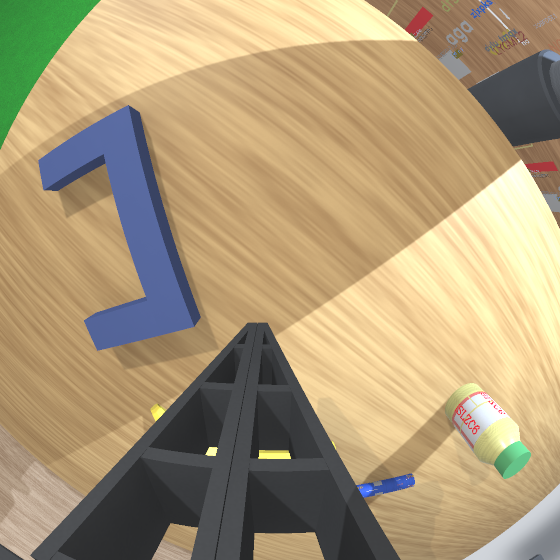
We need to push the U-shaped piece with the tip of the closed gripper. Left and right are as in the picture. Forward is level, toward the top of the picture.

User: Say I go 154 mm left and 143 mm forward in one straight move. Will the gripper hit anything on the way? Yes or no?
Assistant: No
